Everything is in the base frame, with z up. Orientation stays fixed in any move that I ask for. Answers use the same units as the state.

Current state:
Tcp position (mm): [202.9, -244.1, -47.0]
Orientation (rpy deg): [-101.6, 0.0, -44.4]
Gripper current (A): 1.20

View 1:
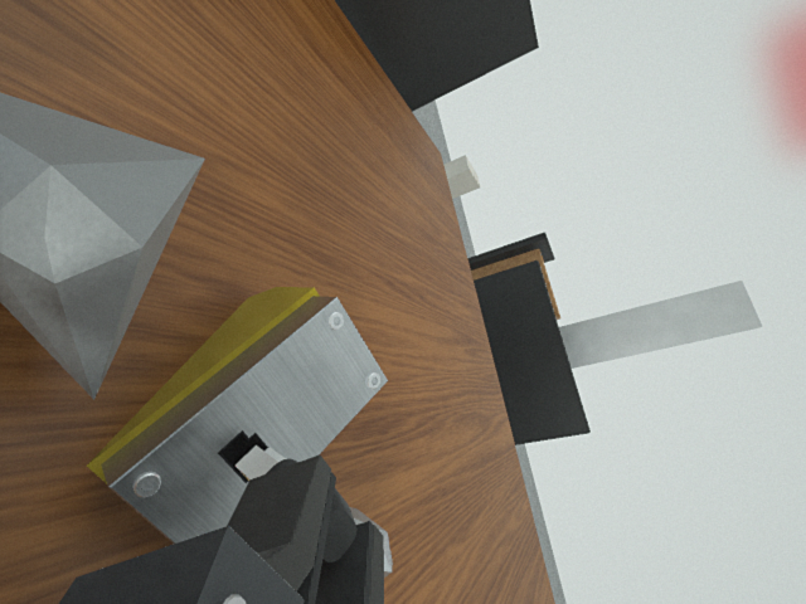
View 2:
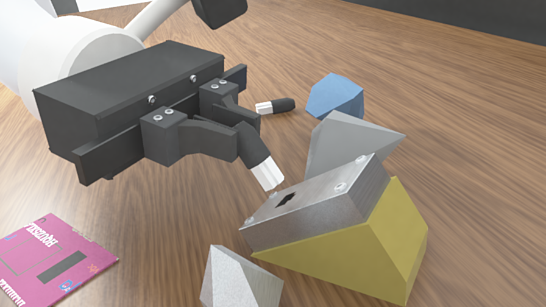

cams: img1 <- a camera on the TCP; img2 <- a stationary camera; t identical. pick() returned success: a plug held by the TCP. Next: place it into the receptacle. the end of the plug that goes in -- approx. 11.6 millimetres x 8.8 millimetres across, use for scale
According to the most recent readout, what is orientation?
[-101.6, 0.0, -44.4]
